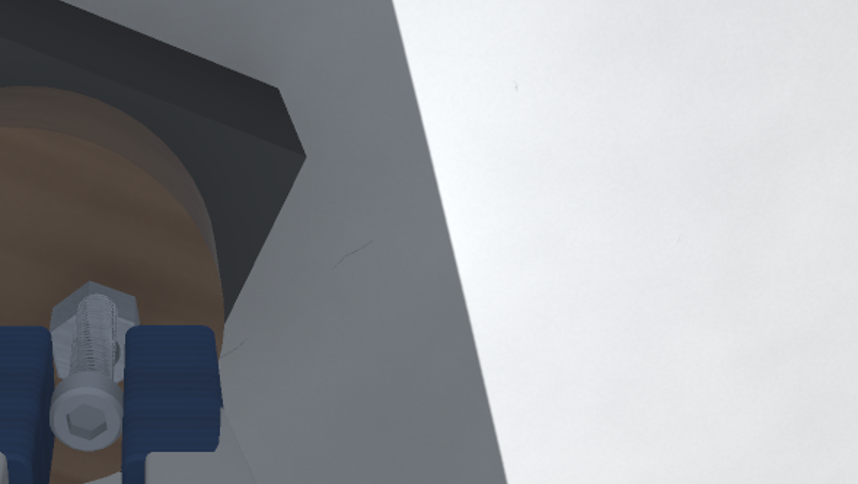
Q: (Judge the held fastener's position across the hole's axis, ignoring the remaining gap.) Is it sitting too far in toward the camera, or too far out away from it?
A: Too far in toward the camera
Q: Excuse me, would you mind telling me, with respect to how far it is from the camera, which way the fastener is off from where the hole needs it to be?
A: Too near the camera
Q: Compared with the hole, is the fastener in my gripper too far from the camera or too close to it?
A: It's too close to the camera.
